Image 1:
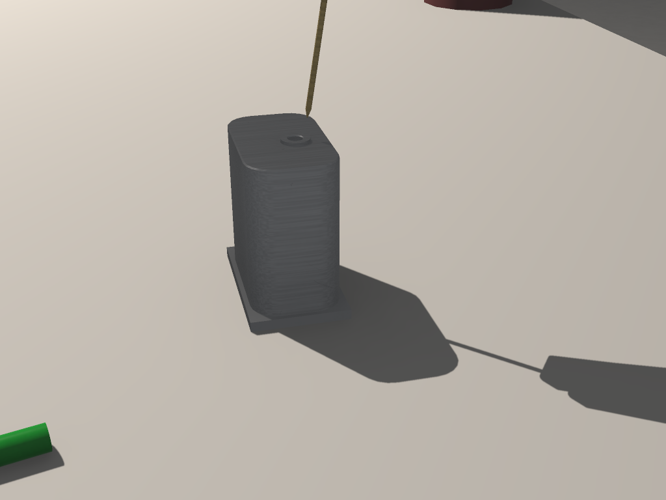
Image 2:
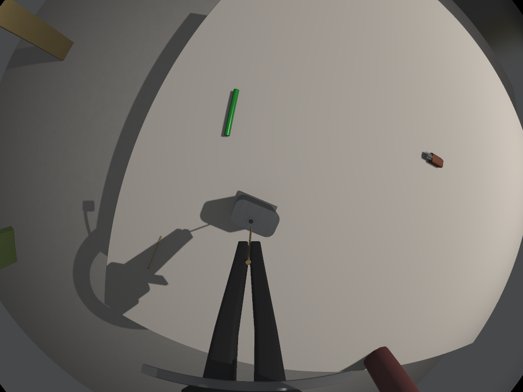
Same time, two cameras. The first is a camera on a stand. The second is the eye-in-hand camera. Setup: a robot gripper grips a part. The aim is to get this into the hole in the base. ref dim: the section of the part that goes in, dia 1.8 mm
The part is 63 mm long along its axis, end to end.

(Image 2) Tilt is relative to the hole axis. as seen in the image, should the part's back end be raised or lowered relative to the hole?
it should be raised.
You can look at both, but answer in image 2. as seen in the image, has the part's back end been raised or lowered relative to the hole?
it's been lowered.
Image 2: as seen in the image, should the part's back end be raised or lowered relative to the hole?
it should be raised.
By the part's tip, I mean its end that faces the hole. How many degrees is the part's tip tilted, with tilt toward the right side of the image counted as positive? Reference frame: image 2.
3°
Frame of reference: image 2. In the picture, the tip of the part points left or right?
right
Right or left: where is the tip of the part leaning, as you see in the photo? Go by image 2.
right
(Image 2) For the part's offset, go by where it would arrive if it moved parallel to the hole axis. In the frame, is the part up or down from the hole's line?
It's down from the line in the frame.
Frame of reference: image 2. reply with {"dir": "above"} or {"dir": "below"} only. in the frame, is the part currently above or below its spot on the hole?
{"dir": "below"}
